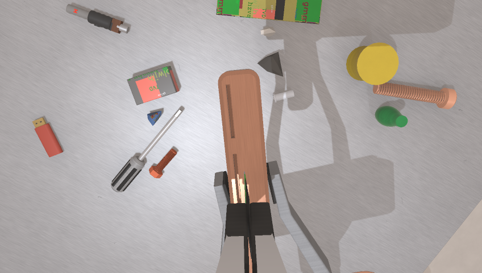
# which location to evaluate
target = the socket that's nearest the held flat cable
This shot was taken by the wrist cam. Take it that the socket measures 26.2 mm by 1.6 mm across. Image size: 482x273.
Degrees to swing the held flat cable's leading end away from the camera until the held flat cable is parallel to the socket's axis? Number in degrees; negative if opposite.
-1

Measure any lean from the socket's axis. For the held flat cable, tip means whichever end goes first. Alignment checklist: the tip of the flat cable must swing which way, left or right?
right

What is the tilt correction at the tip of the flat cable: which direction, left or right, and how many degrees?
Right, 3°

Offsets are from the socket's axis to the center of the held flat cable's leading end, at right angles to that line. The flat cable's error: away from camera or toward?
Away from the camera.

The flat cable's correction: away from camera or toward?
Toward the camera.

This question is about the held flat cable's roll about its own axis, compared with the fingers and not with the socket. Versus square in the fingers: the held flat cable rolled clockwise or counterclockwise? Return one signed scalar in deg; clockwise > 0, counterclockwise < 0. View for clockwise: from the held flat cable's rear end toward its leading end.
0

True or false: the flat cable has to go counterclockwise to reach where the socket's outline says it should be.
True.

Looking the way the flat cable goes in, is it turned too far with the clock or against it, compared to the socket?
With it

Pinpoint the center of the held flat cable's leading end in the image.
(245, 195)

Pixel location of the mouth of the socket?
(237, 179)

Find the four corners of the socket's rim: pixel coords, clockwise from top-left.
(233, 154), (236, 154), (241, 203), (237, 203)

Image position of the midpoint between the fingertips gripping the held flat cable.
(248, 211)

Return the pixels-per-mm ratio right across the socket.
2.0

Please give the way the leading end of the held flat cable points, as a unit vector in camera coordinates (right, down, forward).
[-0.04, -0.21, 0.98]

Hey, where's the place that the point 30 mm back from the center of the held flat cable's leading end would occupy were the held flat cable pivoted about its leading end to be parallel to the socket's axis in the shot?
(245, 224)

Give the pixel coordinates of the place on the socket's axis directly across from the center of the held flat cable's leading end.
(236, 184)

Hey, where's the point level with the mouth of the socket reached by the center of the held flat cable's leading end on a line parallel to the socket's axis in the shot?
(245, 189)

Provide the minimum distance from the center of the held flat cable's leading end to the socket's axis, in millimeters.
7.1 mm
